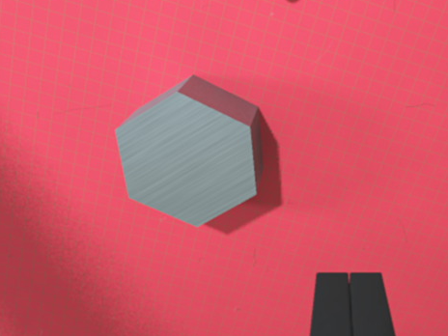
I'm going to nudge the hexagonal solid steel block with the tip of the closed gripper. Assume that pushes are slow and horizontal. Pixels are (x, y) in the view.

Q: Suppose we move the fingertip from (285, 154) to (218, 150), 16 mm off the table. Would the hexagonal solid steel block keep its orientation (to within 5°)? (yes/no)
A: yes
